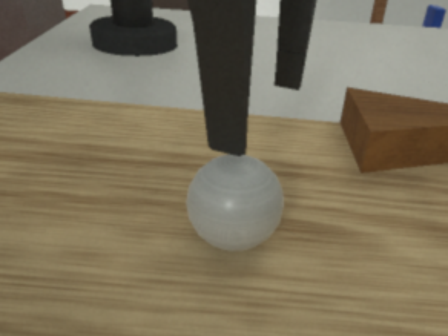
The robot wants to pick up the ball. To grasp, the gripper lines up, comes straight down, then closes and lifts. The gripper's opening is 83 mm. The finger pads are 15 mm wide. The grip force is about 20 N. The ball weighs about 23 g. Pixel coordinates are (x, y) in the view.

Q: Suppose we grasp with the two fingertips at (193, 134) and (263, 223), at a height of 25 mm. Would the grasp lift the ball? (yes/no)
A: yes
